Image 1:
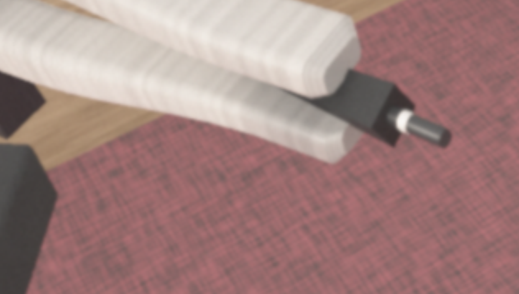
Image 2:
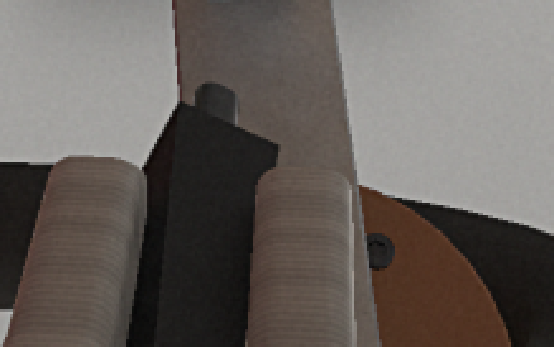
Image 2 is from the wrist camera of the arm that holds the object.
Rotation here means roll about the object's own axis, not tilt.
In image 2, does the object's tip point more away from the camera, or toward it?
Away

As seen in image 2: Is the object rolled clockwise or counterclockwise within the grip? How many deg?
24 degrees clockwise

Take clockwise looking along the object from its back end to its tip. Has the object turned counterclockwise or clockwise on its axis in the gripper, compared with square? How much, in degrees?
24 degrees clockwise
